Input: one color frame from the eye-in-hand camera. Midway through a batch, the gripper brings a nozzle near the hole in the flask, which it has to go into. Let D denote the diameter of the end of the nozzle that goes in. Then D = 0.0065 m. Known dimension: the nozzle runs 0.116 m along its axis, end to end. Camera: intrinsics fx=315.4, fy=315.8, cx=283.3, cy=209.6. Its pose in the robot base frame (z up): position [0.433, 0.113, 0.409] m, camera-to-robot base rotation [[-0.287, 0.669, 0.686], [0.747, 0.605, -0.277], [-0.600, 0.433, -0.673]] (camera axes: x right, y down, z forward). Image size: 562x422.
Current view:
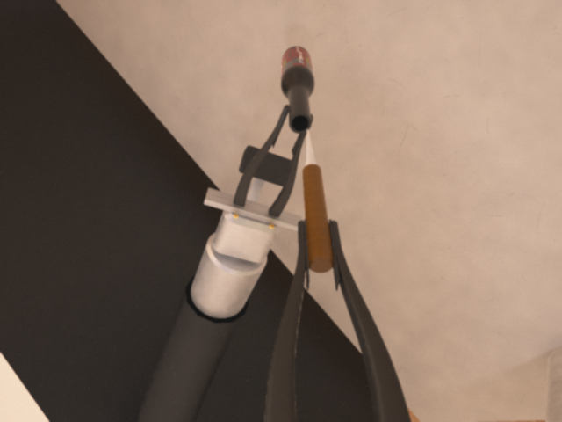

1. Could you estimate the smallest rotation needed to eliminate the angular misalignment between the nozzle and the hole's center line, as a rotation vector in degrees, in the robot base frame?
[0, 0, 0]
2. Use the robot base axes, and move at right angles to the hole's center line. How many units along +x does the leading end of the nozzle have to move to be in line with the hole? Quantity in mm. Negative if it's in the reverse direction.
0
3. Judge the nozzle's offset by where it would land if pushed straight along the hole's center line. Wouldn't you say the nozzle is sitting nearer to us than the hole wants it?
No
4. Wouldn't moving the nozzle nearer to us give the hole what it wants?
Yes
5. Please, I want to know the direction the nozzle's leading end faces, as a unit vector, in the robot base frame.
[0.06, -0.61, -0.79]
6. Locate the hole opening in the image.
(300, 123)
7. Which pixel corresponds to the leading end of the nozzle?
(307, 130)
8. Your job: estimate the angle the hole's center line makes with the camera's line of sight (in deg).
27.0 degrees
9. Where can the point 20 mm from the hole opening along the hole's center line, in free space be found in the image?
(301, 137)
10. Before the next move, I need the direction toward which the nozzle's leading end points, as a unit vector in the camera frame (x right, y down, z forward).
[0.01, -0.67, 0.74]
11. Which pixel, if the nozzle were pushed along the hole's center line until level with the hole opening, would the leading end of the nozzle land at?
(307, 125)
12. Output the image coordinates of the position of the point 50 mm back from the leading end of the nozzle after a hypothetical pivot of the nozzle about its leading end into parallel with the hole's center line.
(311, 172)
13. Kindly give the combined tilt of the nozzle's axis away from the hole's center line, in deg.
0.0 degrees
